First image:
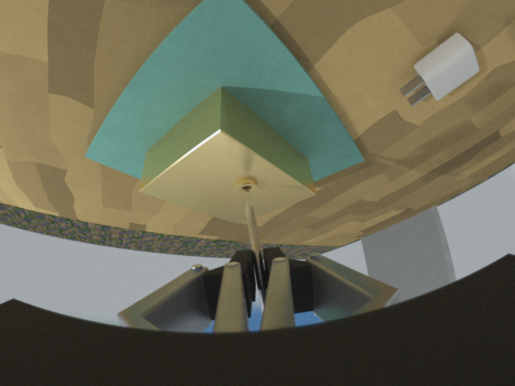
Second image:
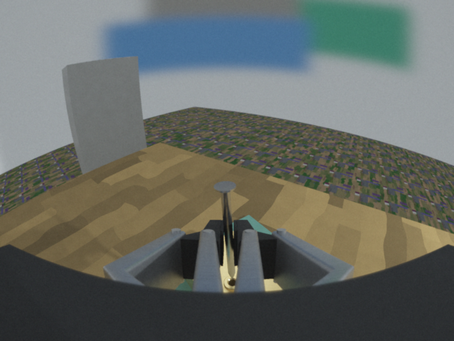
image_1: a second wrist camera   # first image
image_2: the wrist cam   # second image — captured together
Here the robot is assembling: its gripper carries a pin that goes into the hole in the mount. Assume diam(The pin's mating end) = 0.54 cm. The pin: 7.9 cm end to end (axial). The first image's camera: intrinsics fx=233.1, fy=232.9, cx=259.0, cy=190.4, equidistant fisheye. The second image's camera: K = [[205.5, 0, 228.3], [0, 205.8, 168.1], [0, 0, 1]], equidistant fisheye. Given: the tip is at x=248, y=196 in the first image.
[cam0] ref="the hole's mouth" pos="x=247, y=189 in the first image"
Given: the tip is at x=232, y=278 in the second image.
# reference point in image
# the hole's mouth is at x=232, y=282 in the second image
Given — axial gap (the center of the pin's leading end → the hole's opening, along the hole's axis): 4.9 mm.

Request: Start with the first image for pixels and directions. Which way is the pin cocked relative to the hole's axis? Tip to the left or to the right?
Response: Left
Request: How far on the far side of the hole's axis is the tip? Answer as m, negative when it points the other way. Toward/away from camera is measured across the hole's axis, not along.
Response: -0.0001
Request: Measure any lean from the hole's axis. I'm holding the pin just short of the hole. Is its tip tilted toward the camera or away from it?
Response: Toward the camera.
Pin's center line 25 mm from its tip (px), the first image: x=254, y=237
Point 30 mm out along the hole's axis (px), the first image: x=251, y=237
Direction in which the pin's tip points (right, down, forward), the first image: [-0.16, -0.91, 0.37]
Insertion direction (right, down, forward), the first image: [-0.09, -0.89, 0.45]
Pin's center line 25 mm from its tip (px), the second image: x=230, y=256
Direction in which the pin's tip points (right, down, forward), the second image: [0.06, 0.93, 0.37]
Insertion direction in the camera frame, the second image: [0.00, 0.89, 0.45]
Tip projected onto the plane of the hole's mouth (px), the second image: x=232, y=282
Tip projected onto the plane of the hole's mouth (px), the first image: x=247, y=188
